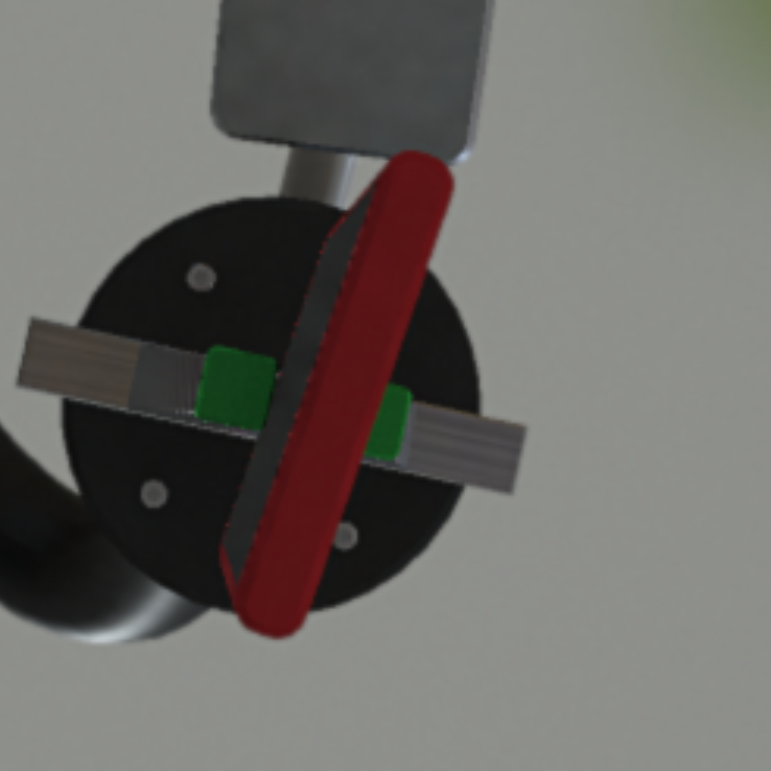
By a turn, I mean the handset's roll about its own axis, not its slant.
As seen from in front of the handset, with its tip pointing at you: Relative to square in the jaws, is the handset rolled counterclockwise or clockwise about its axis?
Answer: clockwise
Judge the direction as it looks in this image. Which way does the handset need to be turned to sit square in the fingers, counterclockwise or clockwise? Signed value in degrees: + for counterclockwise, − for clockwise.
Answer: 7
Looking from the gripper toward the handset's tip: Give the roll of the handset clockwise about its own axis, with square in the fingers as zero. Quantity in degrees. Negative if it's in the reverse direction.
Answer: -7
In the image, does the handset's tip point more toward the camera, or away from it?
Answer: toward
